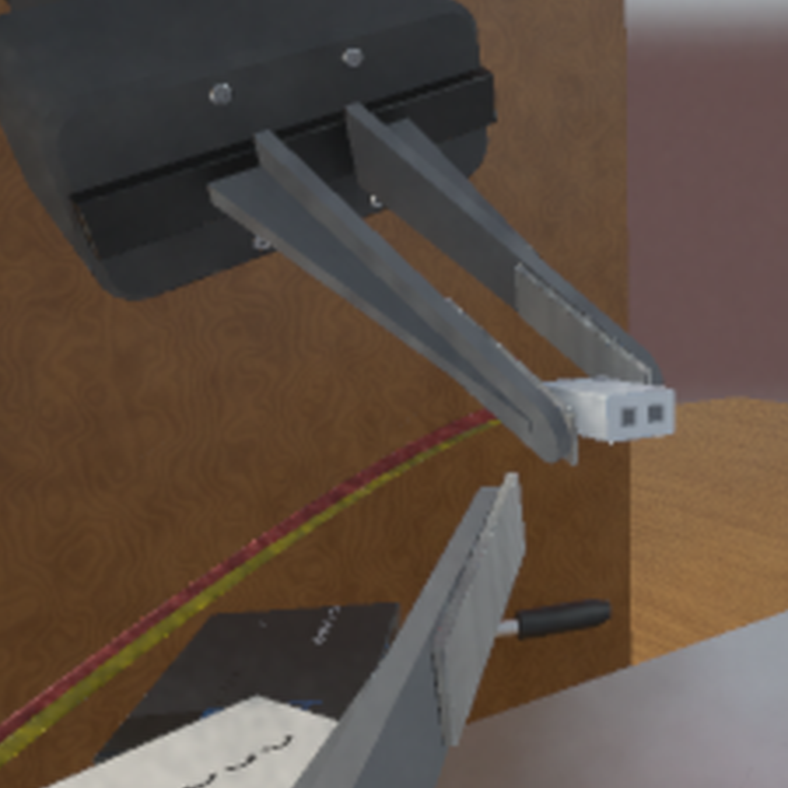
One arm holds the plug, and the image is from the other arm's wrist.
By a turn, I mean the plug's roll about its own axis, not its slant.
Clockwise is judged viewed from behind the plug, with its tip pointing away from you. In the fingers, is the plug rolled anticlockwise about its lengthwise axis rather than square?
Yes
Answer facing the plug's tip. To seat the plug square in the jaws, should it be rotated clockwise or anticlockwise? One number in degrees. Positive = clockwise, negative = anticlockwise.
-21.6
